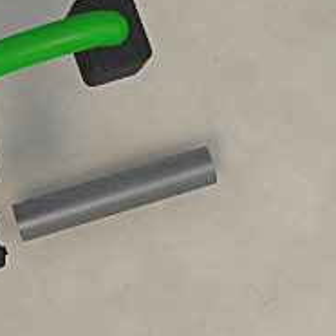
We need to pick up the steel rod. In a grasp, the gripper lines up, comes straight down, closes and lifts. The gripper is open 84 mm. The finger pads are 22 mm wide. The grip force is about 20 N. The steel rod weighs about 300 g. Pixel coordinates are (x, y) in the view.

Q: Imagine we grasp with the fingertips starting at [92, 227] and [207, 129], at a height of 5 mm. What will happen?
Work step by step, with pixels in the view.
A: Way in: a finger hits the steel rod at [78, 209].
Answer: A finger hits the steel rod on the way in.
